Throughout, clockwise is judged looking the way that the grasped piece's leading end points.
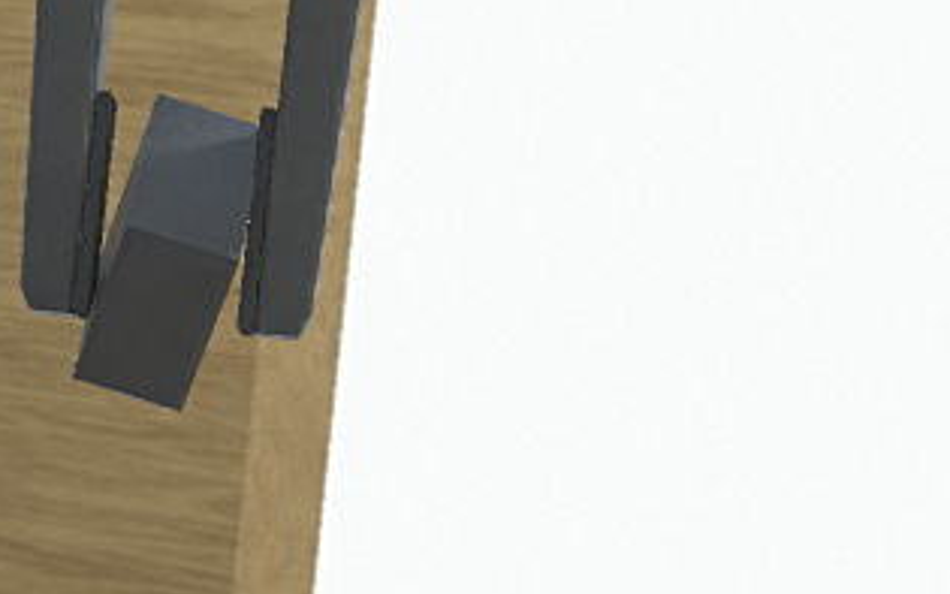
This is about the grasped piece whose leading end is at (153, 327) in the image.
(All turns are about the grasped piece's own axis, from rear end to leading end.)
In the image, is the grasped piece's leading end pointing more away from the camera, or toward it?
Toward
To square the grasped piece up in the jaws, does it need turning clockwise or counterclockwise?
Clockwise
